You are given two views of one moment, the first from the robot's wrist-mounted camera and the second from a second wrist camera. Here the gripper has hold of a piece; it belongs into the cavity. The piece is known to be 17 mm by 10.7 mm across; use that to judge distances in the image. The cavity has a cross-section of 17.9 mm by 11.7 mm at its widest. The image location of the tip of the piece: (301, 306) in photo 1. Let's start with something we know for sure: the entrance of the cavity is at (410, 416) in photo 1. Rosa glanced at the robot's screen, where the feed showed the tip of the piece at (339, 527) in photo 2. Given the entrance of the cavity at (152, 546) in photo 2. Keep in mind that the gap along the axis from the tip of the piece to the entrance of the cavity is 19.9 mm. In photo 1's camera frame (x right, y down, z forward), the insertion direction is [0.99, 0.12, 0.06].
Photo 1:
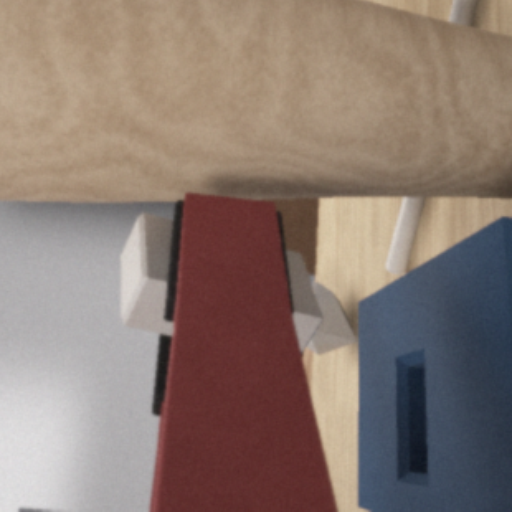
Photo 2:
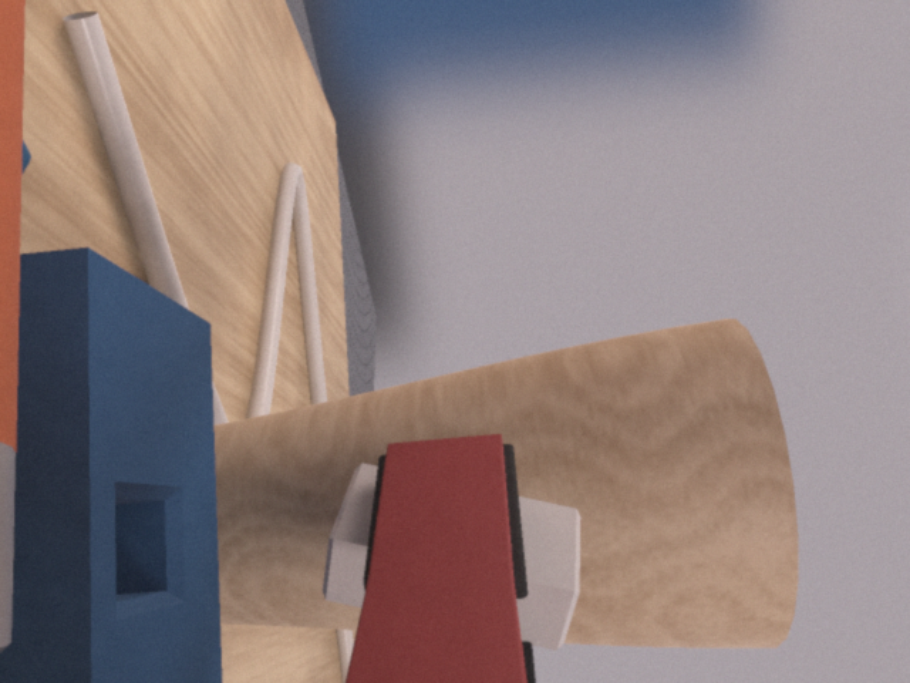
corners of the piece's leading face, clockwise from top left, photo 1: (303, 260), (323, 319), (300, 356), (282, 295)
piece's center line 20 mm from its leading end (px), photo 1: (201, 282)
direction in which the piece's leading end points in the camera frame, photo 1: [0.91, 0.28, 0.29]
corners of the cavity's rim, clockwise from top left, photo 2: (121, 497), (177, 499), (179, 589), (122, 602)
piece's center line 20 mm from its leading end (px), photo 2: (479, 558)
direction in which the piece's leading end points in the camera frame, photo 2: [-0.98, -0.20, 0.04]
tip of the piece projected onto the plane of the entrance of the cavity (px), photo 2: (199, 539)
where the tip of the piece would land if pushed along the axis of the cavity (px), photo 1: (408, 317)

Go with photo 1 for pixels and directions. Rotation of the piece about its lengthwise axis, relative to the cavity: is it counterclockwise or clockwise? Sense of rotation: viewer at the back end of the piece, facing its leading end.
counterclockwise

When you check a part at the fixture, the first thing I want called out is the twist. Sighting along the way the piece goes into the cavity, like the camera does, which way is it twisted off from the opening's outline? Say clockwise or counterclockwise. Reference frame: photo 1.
counterclockwise

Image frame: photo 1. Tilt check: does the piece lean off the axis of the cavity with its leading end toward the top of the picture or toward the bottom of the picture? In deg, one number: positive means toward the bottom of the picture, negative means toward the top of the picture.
5.5

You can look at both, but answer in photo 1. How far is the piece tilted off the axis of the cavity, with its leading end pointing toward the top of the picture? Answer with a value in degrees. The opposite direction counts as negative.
-5.5

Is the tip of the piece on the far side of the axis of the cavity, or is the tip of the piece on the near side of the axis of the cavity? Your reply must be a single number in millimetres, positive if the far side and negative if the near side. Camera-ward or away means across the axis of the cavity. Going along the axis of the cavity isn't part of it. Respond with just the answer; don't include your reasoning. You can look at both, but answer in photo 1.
2.3

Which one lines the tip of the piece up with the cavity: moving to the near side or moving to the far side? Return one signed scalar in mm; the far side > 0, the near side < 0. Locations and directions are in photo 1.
-2.3

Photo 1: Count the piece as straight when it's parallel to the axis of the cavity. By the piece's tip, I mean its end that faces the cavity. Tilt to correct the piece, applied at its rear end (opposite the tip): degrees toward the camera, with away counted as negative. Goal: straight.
-16.1°

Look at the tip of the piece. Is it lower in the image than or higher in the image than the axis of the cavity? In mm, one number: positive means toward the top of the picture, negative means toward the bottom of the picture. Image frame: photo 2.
0.4

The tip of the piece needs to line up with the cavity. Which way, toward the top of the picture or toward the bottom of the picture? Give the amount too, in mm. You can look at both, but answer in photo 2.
down, 0.4 mm

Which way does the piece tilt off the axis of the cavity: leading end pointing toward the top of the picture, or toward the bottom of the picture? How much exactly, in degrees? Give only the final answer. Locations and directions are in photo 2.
up, 16.6 deg

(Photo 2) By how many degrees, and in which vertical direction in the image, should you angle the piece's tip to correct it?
16.6° down
